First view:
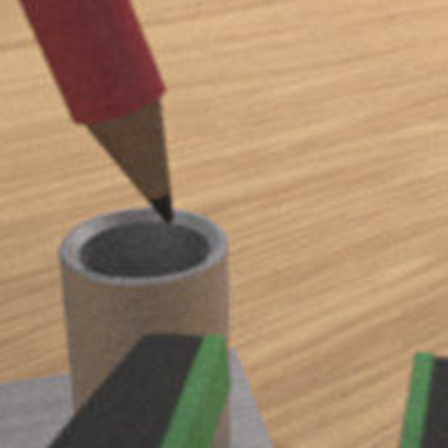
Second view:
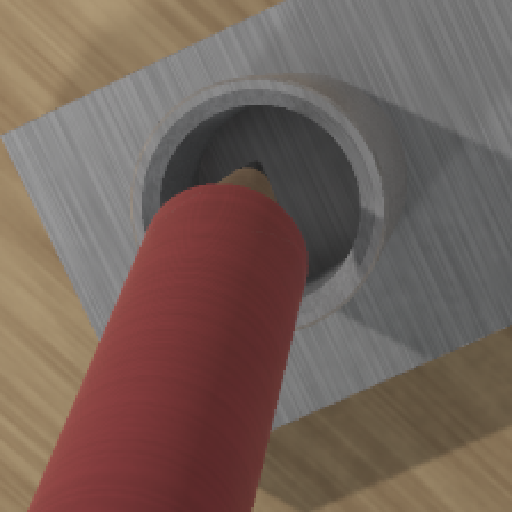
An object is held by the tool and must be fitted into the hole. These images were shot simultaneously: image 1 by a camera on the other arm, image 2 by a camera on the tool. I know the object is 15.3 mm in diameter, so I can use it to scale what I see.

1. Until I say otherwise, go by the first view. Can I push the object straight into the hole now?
No. Tilt the object's rear end 19 degrees right and 7 degrees towards the camera, pivoting on its leading end. Shift the object 4 mm left. Then slide it straight in.
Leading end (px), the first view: (169, 221)
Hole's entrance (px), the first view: (145, 241)
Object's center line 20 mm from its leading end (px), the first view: (123, 111)
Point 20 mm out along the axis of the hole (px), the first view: (139, 132)
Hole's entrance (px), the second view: (257, 208)
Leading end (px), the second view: (255, 168)
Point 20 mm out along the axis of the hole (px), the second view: (230, 225)
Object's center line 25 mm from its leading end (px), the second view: (219, 278)
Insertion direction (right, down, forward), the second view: [0.07, -0.18, 0.98]
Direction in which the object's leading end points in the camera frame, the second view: [0.07, -0.50, 0.86]
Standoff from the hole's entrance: 5 mm
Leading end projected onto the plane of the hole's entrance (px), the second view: (261, 165)
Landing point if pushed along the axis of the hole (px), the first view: (170, 245)

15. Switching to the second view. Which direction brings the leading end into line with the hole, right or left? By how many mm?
0 mm

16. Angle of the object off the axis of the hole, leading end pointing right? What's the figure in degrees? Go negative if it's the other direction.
1
